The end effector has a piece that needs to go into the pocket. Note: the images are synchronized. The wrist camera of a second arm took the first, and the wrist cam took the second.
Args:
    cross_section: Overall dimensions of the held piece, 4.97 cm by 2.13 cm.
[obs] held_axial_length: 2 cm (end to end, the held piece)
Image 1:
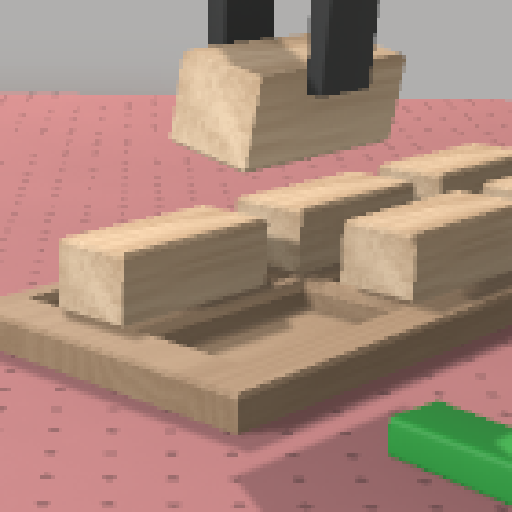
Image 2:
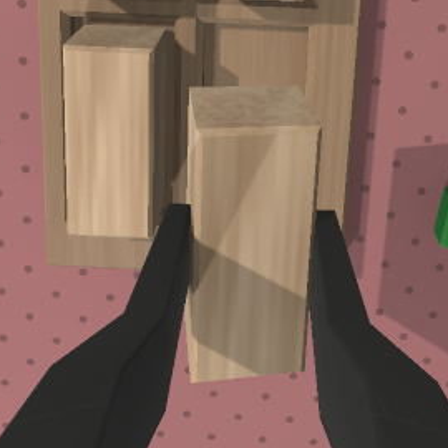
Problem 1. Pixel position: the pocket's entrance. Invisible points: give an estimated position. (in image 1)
(276, 317)

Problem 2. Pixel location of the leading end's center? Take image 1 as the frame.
(282, 142)

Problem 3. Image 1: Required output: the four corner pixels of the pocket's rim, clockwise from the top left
(147, 330), (305, 281), (398, 305), (242, 359)

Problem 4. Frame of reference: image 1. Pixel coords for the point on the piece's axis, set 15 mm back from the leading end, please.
(294, 76)

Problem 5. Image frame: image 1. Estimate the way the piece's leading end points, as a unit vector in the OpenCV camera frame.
[-0.14, 0.90, 0.41]

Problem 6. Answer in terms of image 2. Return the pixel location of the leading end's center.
(238, 199)

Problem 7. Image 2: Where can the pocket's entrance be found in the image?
(252, 128)

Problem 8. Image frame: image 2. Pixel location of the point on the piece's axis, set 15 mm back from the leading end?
(250, 243)

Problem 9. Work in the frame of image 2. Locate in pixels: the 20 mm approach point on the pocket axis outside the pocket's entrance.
(250, 164)

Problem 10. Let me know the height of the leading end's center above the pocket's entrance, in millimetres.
39.1

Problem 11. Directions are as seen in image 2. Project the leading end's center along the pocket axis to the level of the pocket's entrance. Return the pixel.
(245, 121)

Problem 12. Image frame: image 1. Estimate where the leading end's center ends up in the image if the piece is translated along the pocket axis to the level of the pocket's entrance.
(275, 314)

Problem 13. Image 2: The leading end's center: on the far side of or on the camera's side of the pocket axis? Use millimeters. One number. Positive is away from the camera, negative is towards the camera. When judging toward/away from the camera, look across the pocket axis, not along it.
-1.8

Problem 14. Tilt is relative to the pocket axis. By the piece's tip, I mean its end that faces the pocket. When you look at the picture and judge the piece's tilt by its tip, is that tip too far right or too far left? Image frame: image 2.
The tip is too far left.

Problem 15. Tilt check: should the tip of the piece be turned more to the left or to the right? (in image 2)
right

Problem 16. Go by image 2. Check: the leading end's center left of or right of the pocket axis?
Left

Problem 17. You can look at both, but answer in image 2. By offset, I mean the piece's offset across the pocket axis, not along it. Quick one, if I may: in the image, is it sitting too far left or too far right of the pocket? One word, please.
left
